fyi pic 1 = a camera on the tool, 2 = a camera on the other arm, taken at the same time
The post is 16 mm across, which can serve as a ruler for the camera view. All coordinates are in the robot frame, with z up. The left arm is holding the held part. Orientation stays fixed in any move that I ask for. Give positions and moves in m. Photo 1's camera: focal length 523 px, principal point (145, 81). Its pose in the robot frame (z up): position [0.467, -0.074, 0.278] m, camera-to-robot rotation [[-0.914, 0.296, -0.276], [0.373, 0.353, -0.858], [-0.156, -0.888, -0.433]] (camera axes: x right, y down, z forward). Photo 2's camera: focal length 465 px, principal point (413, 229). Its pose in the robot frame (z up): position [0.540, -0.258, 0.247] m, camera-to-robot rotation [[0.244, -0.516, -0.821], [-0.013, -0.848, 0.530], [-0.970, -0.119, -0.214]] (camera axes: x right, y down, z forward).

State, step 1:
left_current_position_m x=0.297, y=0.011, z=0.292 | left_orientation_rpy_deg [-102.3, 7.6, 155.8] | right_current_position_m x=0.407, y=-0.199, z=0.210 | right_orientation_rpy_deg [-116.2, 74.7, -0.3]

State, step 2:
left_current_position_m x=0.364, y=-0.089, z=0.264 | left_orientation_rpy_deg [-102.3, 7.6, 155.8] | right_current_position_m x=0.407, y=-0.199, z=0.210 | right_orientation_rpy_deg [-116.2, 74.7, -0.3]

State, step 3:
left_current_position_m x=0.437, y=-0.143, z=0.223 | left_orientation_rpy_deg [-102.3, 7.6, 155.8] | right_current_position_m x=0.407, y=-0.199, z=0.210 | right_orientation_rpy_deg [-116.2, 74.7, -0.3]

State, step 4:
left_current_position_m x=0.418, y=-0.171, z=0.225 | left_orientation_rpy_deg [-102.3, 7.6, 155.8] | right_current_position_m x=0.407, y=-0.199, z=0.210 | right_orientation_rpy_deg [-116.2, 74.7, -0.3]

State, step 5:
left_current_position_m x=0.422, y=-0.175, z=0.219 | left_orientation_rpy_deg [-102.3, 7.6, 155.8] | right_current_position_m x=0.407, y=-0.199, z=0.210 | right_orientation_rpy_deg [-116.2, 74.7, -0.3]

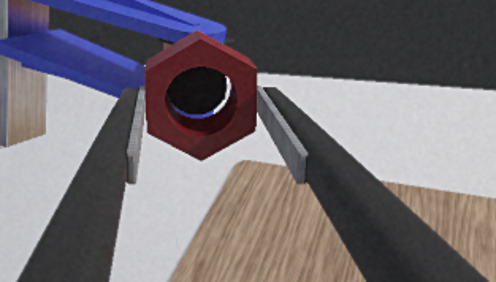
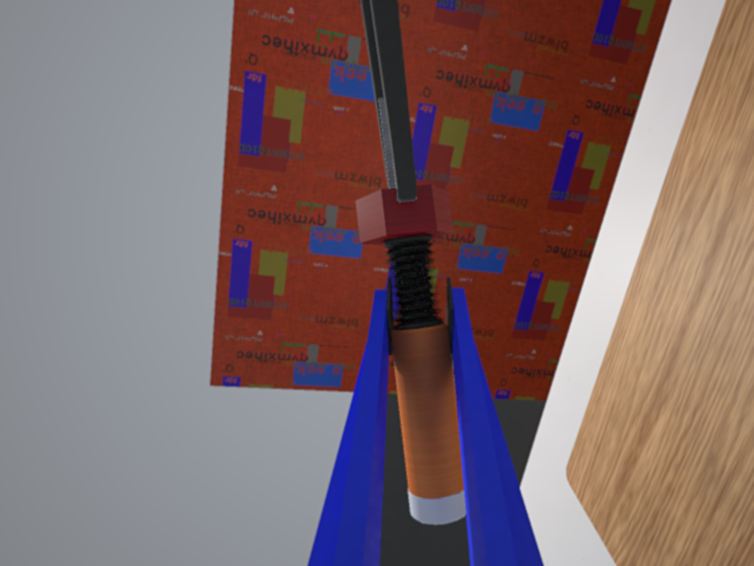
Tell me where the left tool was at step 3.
x=0.437, y=-0.143, z=0.223
